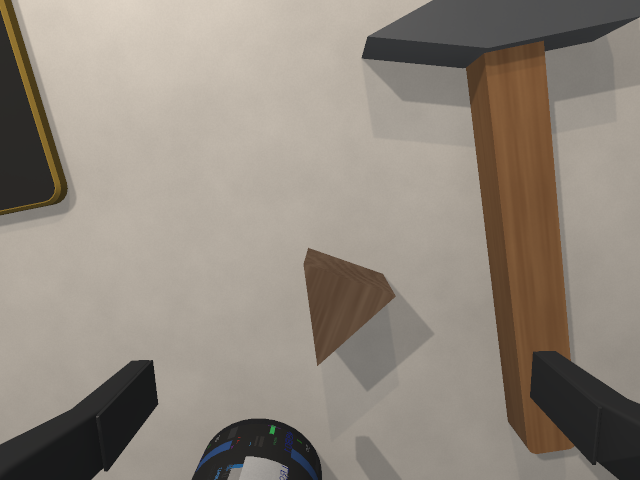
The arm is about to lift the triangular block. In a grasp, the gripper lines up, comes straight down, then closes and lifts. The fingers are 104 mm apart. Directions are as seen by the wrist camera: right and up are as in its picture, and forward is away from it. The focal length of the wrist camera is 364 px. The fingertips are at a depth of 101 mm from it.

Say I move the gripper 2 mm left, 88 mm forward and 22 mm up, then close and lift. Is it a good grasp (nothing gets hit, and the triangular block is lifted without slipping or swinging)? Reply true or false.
true
